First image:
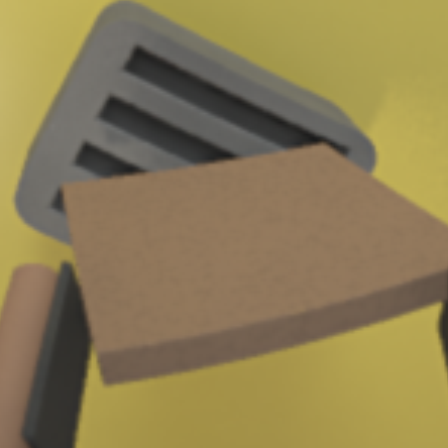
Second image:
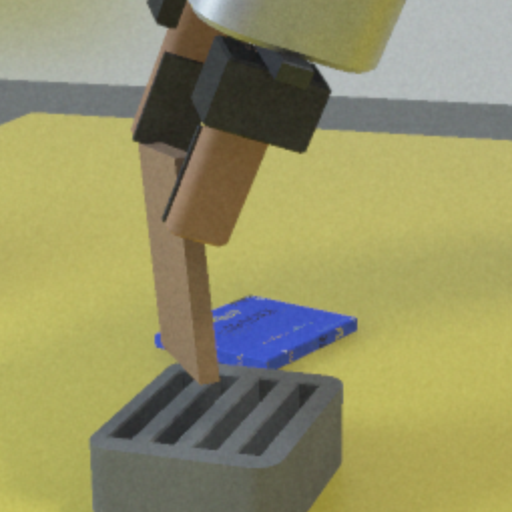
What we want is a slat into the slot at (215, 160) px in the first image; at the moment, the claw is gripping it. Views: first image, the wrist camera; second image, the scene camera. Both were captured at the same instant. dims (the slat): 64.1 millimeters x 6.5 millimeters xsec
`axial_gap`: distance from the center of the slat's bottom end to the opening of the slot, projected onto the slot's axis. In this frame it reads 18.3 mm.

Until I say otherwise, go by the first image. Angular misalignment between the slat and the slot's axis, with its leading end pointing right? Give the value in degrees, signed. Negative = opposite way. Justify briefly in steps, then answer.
Leading end at (199, 178)
50 mm back along its center line: (270, 270)
If it were straight, that would be at (233, 291)
The difference has a component of 41.8 px right
At about 5.8 px/mm, that's 41.8 / 5.8 = 7.2 mm
Its tail end leans asin(7.2 / 50) = 8° that way, so its leading end points left
Final answer: -8
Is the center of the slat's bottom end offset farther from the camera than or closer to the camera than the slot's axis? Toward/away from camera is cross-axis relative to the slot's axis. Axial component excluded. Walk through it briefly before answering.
The first image: leading end at (199, 178), slot at (215, 160)
The second image: leading end at (189, 362), slot at (197, 406)
Let g be the gap along the axis, d the offset away from the first image's camera, and s the offset to the right in the first image
s ≈ -5.2 mm
In the first image it looks 2.6 mm out along the axis: 0.4 g + 0.91 d + 0.03 s = 2.6
In the second image it looks 14.5 mm out along the axis: 0.93 g + 0.15 d + 0.34 s = 14.5
Solving: g = 18.3 mm, d = -5.0 mm
Final answer: Closer
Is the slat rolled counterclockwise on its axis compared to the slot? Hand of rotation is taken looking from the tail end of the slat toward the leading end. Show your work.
Across its leading end, its midline runs from (63, 196) to (324, 155)
Matched to the slot, that would run from (75, 122) to (309, 221)
So it's rolled about 33° counterclockwise
Final answer: Yes
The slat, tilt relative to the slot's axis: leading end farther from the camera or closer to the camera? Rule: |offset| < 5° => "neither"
neither
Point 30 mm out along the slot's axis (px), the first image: (233, 210)
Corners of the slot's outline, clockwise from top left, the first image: (109, 95), (325, 194), (312, 216), (97, 119)
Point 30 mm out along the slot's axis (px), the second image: (195, 321)
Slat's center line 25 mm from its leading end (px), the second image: (180, 287)
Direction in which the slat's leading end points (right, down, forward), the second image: [0.11, 0.96, 0.24]
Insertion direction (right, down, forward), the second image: [0.03, 0.93, 0.36]
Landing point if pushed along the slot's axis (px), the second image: (190, 414)
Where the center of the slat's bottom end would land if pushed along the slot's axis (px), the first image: (191, 149)
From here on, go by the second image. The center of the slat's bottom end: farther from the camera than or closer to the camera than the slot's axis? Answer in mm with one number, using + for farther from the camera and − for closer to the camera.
-6.7
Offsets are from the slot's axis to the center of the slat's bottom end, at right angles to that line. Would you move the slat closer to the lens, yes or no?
No
